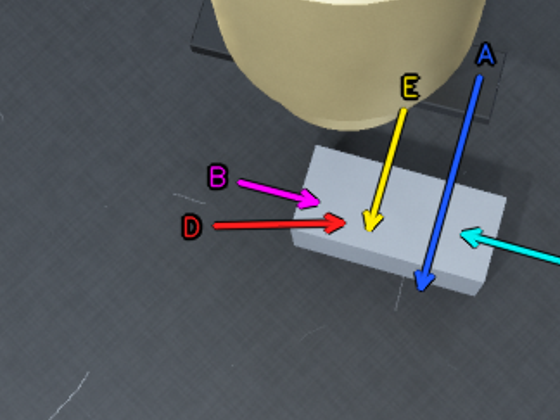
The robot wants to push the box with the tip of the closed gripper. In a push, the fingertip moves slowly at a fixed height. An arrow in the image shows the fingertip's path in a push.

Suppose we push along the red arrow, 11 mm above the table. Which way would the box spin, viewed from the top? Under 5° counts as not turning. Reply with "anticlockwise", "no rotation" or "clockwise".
no rotation
